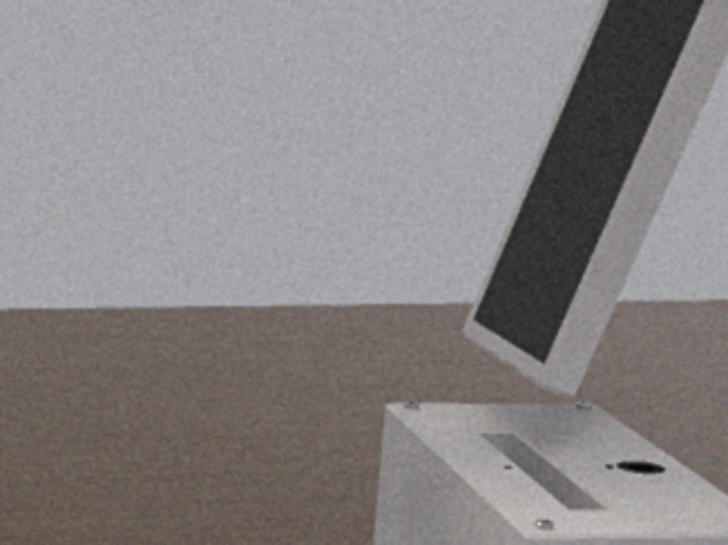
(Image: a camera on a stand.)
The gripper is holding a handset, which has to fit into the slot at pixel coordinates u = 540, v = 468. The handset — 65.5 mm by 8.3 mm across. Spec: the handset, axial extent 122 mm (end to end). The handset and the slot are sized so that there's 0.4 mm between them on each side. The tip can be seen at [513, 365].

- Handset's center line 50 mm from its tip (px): [597, 172]
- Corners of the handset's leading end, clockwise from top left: [464, 337], [485, 345], [567, 397], [543, 388]
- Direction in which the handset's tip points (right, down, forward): [-0.36, 0.89, 0.27]
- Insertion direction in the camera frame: [-0.04, 0.93, 0.37]
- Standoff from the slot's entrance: 15 mm
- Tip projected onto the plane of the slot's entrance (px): [506, 426]
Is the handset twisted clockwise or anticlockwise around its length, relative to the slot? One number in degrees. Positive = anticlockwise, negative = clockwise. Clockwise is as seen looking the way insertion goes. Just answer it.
-1
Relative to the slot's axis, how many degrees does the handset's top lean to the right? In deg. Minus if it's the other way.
17
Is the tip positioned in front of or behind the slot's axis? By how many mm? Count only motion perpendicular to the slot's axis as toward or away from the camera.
Behind, 37 mm
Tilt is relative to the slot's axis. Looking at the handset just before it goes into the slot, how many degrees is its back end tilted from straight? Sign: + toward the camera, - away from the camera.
-8°
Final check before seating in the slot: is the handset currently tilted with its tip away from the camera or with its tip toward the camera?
It is tilted with its tip 8° toward the camera.
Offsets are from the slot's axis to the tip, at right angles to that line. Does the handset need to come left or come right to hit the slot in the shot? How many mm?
Right, 9 mm
